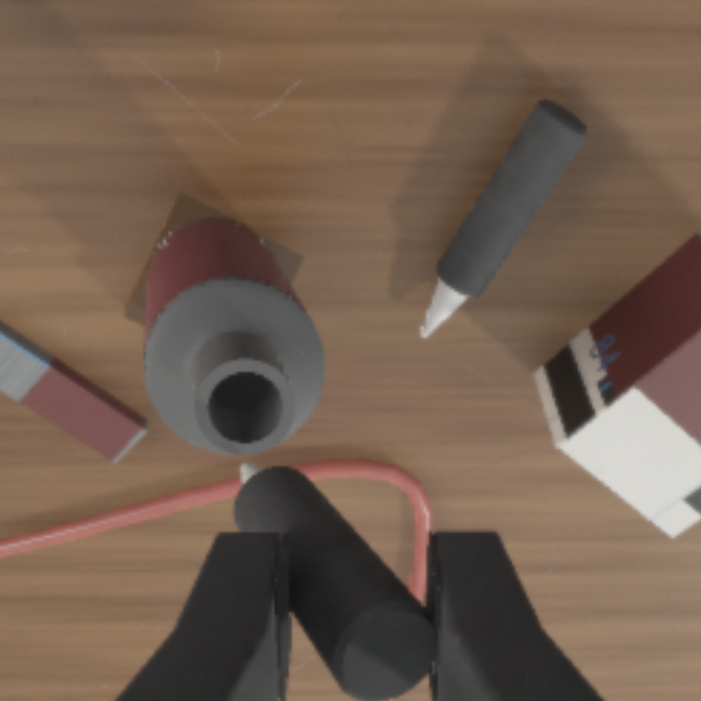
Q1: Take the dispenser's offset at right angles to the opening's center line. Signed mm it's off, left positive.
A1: 2.6 mm

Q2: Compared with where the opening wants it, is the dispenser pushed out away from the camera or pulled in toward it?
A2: Pushed out

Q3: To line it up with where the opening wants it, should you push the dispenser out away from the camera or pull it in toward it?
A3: Pull in

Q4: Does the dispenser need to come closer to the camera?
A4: Yes.

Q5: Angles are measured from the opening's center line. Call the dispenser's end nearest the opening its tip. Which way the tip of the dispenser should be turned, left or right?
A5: It should be turned to the right.

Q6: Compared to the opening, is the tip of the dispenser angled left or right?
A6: Left.

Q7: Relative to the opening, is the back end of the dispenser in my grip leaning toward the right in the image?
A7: Yes
